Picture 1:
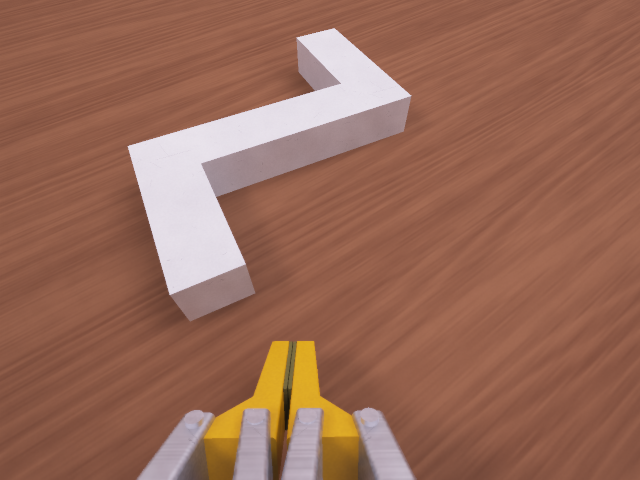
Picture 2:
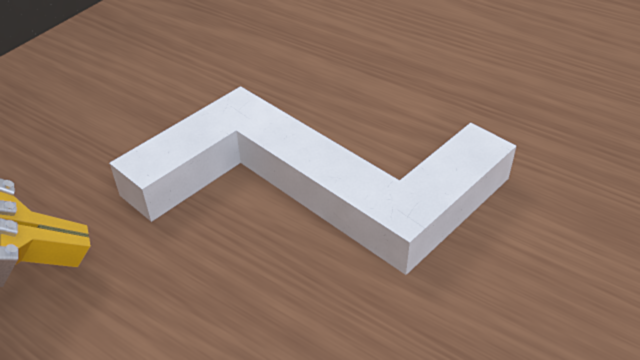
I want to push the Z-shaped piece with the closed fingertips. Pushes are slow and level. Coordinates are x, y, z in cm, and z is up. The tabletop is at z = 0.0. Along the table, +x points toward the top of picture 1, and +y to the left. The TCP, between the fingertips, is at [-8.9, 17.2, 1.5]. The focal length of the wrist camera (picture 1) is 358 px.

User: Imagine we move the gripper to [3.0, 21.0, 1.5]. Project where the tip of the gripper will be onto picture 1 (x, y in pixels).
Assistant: [233, 141]

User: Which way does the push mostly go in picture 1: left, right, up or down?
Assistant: up

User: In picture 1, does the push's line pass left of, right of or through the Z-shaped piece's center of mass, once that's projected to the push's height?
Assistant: Left of it

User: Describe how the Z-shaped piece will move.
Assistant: It slides, and turns clockwise by about 20° (seen from above).

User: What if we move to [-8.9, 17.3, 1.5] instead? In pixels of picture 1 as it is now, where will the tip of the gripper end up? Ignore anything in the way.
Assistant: [290, 359]
